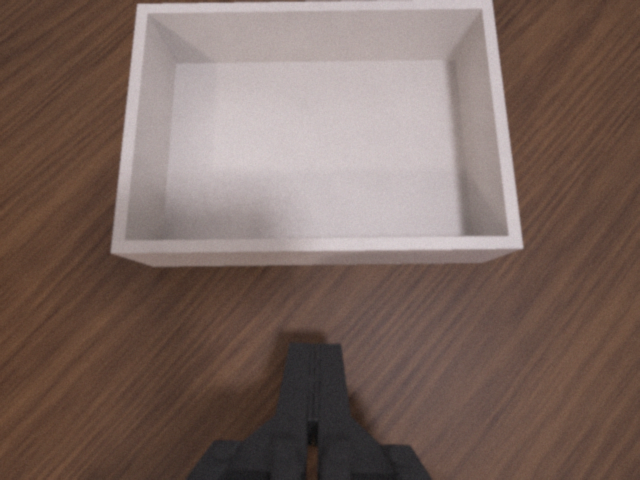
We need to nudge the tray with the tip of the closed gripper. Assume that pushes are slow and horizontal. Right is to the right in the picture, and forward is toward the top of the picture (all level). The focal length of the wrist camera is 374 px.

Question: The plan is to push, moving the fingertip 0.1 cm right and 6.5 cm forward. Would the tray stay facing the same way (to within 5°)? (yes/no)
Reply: yes

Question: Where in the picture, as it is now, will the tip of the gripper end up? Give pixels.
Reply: (318, 175)

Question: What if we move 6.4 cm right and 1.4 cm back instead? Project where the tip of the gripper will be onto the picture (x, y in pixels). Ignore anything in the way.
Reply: (509, 403)

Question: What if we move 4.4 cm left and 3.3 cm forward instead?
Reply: (192, 260)

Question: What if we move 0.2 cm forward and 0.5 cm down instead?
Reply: (315, 350)

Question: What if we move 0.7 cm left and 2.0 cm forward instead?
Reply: (296, 299)
